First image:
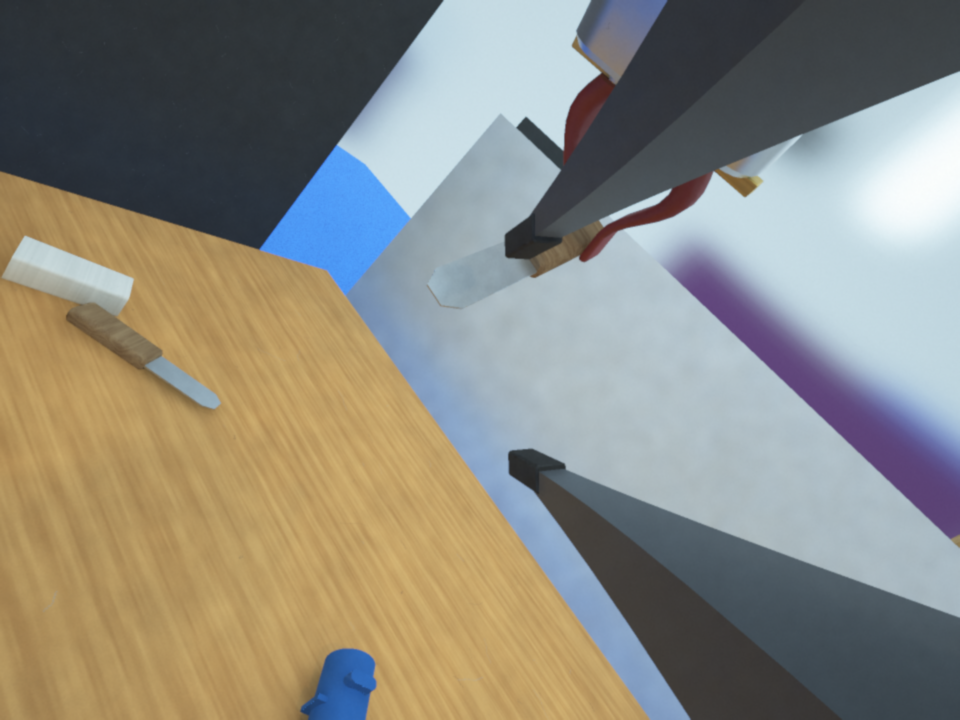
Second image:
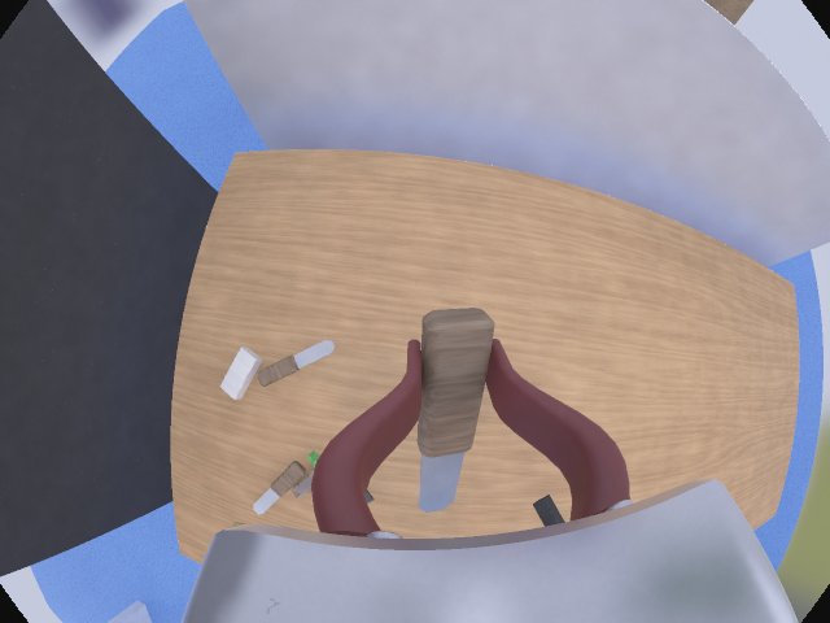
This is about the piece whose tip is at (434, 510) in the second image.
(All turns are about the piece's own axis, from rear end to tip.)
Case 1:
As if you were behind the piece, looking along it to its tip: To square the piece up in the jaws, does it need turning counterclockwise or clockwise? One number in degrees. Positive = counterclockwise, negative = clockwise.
-12

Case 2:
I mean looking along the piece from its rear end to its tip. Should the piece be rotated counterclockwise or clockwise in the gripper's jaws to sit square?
Clockwise

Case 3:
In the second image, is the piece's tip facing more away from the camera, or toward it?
Away

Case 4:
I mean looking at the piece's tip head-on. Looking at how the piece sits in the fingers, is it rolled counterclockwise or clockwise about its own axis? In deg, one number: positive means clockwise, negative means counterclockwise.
+12
